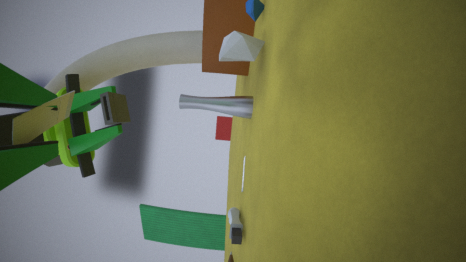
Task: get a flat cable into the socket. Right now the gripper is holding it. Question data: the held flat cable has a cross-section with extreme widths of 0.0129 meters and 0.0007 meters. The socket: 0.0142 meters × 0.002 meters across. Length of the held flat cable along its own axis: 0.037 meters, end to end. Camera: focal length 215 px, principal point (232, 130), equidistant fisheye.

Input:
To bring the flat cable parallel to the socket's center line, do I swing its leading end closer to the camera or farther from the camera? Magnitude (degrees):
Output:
7° closer

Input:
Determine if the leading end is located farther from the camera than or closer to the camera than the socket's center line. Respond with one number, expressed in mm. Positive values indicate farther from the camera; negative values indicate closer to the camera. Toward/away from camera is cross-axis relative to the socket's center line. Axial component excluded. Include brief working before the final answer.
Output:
Leading end at (71, 103), socket at (106, 108)
Gap along the axis ≈ 31.5 mm
Pushed straight in, it lands at (106, 106)
Its miss has a component of 0.2 px closer to the camera
Scale that way ≈ 1.39 px/mm
Offset = 0.2 / 1.39 = 0.1 mm
So: -0.1

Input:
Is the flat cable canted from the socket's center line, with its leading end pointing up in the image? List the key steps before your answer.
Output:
Leading end at (71, 103)
30 mm back along its center line: (26, 128)
If it were straight, that would be at (20, 99)
The difference has a component of 27.7 px down in the image
At about 2.99 px/mm, that's 27.7 / 2.99 = 9.3 mm
Its tail end leans asin(9.3 / 30) = 18° that way, so its leading end points up in the image
So: yes

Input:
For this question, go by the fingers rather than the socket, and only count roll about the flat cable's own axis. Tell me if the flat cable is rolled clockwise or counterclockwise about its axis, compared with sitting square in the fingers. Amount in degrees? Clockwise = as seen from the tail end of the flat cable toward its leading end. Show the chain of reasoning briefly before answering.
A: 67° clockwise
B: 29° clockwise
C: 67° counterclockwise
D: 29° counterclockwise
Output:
Across its leading end, its midline runs from (68, 116) to (74, 90)
Square in the fingers, that would run from (74, 117) to (69, 89)
So it's rolled about 29° clockwise
So: B

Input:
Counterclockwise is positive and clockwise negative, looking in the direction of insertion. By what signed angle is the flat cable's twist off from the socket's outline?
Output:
-42°
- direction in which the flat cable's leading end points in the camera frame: [-0.09, -0.37, 0.92]
